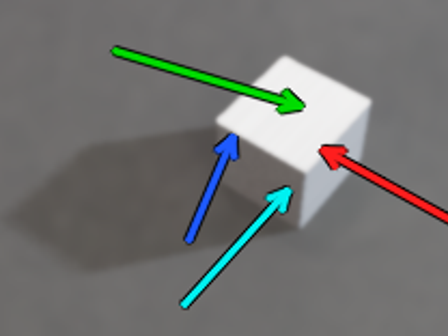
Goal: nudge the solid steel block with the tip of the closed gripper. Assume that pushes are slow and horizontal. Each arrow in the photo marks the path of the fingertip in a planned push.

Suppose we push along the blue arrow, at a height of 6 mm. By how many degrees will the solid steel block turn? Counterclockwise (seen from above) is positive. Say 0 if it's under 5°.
-32
